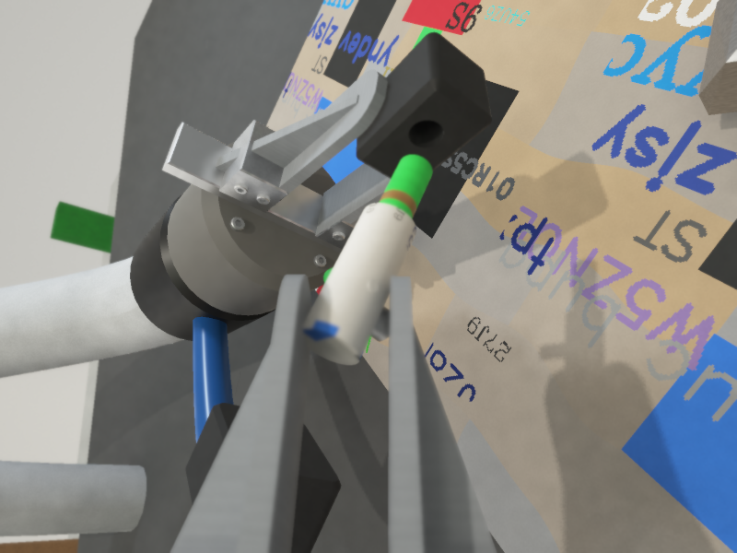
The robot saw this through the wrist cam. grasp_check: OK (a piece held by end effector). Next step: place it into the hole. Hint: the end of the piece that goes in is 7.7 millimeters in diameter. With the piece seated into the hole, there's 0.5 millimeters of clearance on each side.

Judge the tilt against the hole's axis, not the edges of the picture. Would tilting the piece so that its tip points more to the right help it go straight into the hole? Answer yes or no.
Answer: no
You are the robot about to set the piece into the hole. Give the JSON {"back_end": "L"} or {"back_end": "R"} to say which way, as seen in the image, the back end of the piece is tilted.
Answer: {"back_end": "L"}
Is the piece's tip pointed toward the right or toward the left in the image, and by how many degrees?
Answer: Toward the right, 21°
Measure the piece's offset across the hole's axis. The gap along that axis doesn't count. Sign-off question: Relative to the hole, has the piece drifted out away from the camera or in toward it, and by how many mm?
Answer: In toward the camera, 5.6 mm
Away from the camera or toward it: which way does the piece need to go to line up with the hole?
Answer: away
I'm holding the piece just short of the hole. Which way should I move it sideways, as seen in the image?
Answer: Right.
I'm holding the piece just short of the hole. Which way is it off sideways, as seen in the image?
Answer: Left.
